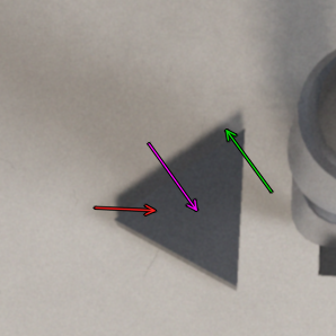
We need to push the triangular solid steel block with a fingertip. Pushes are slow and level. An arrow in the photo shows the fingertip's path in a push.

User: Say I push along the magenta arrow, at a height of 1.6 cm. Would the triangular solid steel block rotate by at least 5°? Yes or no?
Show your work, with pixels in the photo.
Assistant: The push goes from (148, 143) to (196, 209).
In the photo, it goes mostly down.
The center of mass is at (199, 214).
The push's line passes through the center of mass.
Pushing down, through the center of mass, slides it with almost no turn.
Answer: No
